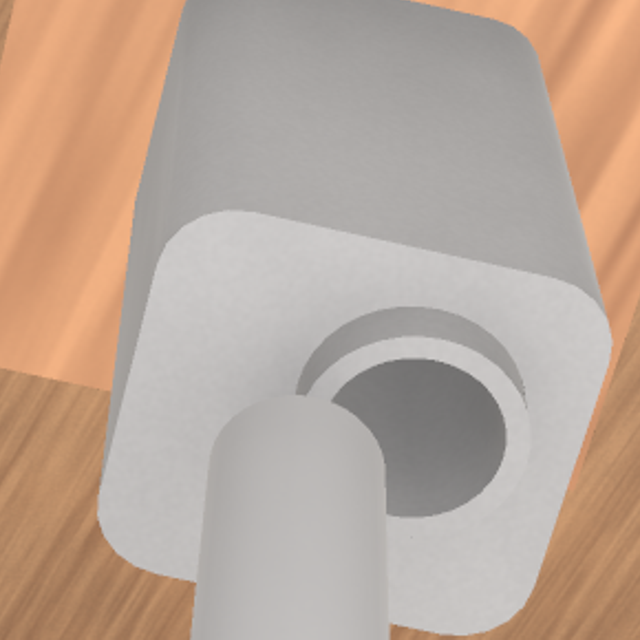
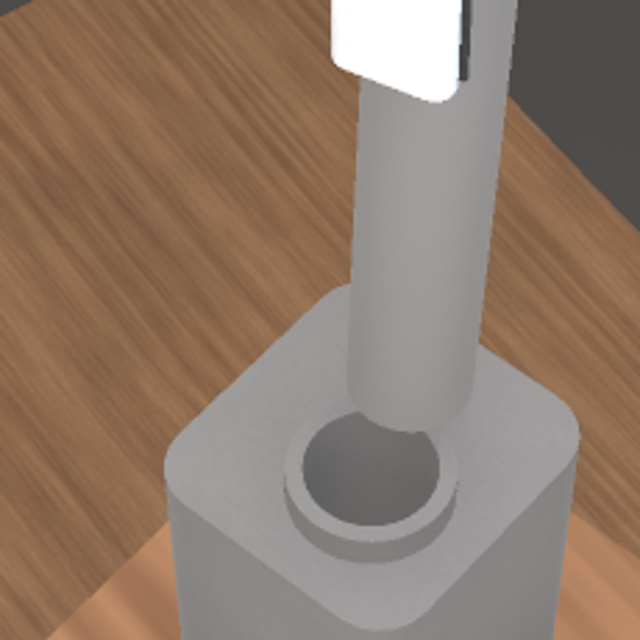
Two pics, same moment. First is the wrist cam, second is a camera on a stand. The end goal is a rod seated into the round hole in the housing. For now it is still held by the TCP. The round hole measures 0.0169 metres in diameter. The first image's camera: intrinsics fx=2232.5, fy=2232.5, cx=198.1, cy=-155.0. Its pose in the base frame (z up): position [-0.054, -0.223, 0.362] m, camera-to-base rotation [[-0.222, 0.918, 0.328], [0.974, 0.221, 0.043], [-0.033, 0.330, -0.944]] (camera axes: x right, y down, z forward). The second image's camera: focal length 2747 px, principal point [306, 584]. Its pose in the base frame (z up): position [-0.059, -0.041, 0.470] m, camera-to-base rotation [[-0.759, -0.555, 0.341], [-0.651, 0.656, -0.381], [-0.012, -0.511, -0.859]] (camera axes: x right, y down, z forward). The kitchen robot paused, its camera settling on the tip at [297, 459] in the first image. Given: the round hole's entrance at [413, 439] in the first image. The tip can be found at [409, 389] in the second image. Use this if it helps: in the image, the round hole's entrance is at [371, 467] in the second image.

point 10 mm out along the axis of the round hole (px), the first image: [419, 506]
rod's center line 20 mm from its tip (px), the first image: [291, 601]
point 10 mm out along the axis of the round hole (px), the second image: [371, 421]
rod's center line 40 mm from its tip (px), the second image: [426, 176]
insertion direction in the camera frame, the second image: [0.01, 0.51, 0.86]
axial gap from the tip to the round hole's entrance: 3.2 mm
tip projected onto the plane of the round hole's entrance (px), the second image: [408, 404]
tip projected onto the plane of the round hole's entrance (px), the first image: [296, 438]
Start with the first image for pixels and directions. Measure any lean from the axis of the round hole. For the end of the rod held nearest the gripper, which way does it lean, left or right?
left
